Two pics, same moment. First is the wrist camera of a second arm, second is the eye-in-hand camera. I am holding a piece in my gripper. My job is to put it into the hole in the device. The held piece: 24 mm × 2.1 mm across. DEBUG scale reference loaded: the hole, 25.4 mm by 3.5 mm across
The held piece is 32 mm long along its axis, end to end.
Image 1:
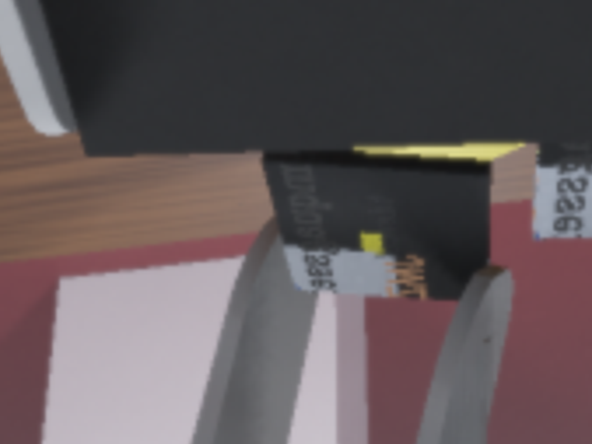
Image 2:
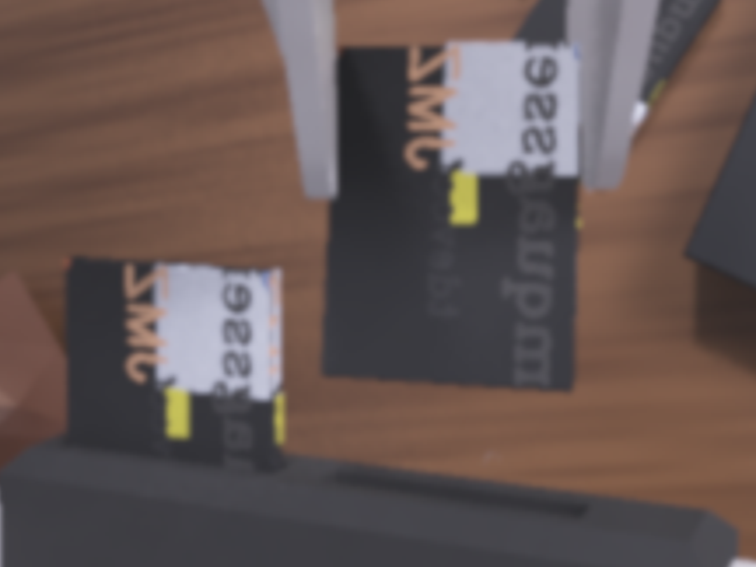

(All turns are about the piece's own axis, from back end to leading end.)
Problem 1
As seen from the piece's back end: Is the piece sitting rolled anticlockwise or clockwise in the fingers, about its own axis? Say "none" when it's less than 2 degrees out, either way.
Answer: clockwise

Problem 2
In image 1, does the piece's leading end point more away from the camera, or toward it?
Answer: toward

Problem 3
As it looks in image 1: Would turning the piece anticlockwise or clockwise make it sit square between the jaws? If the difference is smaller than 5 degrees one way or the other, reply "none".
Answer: clockwise

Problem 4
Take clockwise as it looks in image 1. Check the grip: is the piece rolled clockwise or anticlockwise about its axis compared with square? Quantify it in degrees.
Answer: 16 degrees anticlockwise

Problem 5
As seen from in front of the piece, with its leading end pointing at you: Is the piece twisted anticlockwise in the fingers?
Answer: yes
